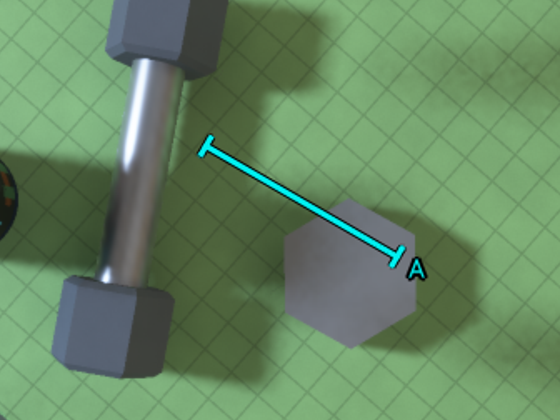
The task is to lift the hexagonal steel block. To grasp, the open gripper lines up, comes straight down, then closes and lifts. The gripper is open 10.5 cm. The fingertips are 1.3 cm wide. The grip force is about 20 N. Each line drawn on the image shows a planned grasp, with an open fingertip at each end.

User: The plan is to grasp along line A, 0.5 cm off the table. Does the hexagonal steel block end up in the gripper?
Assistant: No.
